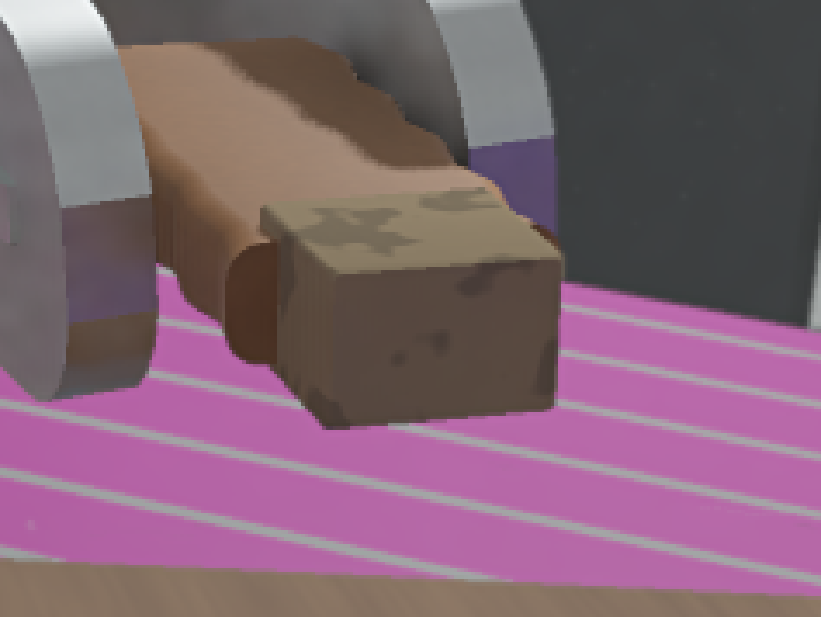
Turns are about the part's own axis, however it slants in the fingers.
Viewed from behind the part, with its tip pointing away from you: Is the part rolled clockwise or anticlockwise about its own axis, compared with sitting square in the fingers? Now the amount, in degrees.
Anticlockwise, 4.1°
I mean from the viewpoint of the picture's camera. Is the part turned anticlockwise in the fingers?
No
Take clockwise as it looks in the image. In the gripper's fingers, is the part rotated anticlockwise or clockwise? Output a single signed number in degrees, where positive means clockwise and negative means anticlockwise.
4.1
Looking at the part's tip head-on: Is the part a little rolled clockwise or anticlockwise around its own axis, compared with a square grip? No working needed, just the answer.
Clockwise
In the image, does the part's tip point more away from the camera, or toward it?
Toward
